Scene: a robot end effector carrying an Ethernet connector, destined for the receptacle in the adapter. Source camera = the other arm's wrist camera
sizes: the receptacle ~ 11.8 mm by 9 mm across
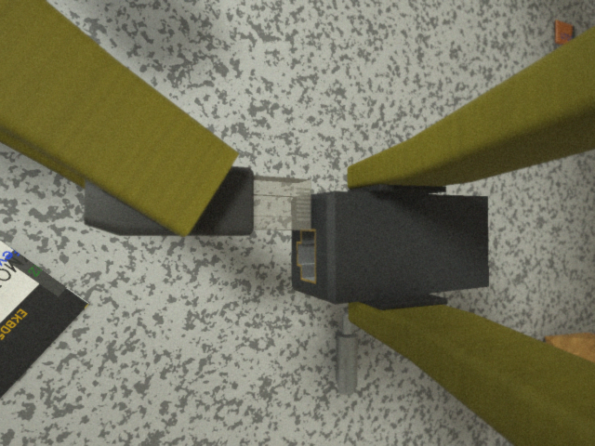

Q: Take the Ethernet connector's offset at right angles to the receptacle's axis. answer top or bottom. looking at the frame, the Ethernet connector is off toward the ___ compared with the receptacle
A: top

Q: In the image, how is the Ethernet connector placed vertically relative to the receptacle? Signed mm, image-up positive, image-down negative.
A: +11.9 mm

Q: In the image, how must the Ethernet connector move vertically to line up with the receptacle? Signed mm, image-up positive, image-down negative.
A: -11.9 mm

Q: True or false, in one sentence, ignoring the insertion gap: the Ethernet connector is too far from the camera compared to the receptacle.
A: False, it is not too far from the camera.

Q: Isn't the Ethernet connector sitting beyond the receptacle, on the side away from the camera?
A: No

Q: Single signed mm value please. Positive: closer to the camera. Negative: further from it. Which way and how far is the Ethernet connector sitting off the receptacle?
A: 2.1
